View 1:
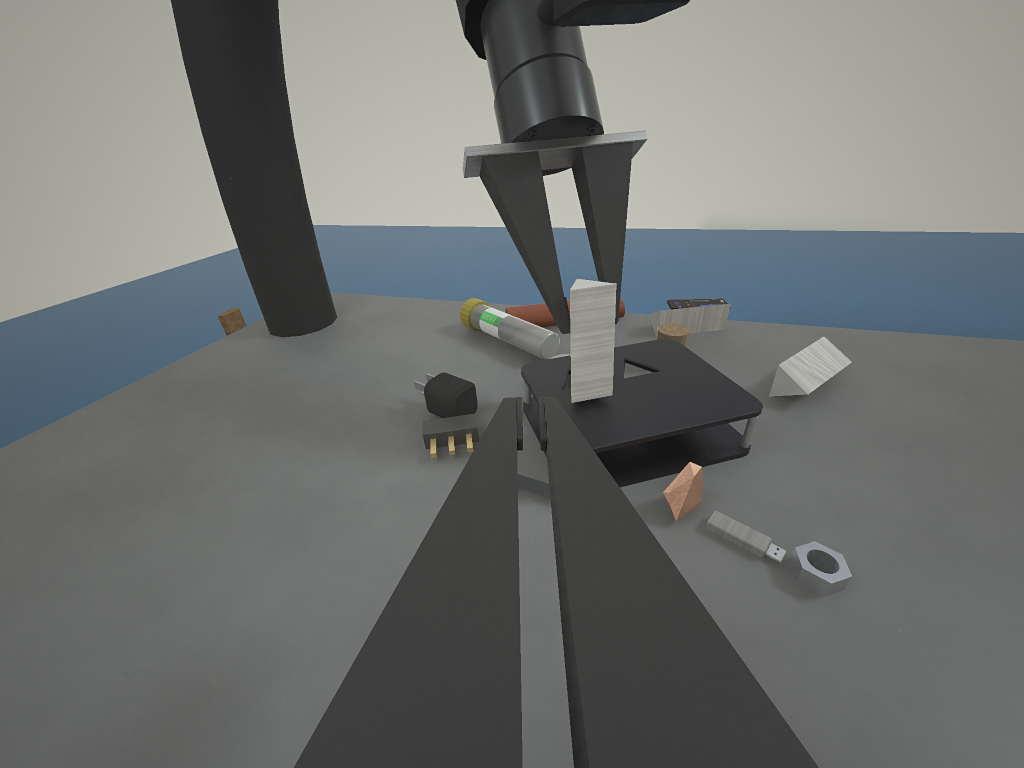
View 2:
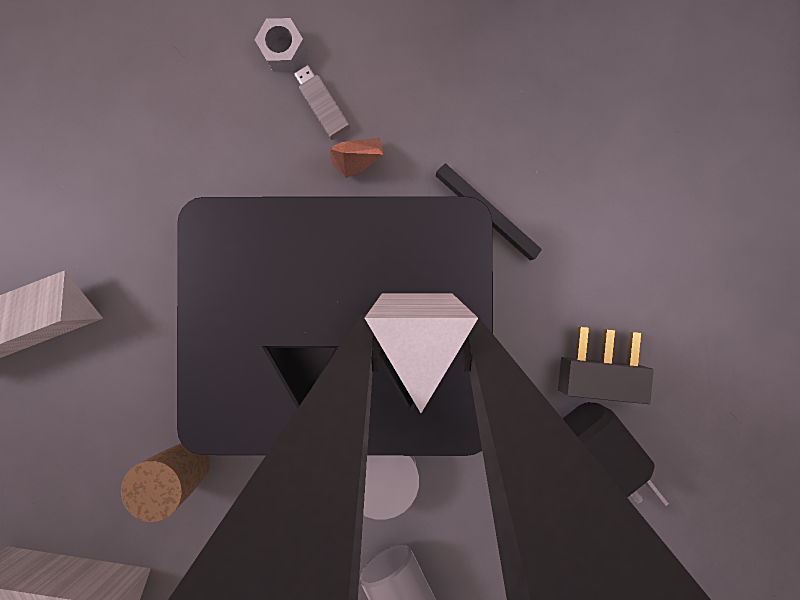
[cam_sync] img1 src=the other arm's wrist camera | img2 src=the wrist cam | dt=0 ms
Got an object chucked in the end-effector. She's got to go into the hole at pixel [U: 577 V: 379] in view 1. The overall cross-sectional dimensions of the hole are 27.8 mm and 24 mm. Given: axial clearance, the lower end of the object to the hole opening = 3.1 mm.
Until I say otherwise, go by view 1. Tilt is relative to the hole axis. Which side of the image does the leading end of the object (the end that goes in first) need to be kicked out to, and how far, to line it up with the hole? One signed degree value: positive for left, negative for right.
1.7°
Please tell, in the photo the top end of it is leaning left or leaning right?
left
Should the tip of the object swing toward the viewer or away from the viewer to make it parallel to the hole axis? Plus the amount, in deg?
away, 5.8°
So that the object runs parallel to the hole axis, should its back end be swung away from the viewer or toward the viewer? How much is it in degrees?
toward, 5.8°
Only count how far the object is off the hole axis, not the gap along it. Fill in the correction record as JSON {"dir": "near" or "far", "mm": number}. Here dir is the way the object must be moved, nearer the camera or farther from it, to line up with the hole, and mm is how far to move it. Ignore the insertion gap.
{"dir": "far", "mm": 21.3}
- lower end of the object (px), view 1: (587, 393)
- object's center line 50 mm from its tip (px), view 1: (587, 317)
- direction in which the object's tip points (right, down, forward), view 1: [0.07, 0.90, 0.44]
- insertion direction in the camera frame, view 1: [0.06, 0.85, 0.53]
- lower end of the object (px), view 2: (417, 313)
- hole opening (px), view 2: (410, 368)
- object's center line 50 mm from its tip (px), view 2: (419, 335)
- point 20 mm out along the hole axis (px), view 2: (411, 376)
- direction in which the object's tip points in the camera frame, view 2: [0.02, -0.10, 0.99]
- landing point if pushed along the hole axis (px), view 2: (416, 313)
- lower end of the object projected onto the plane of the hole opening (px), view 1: (586, 397)
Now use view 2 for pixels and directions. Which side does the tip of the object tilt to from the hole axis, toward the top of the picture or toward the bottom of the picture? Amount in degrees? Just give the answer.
up, 6.0°
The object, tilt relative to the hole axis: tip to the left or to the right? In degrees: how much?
right, 0.8°
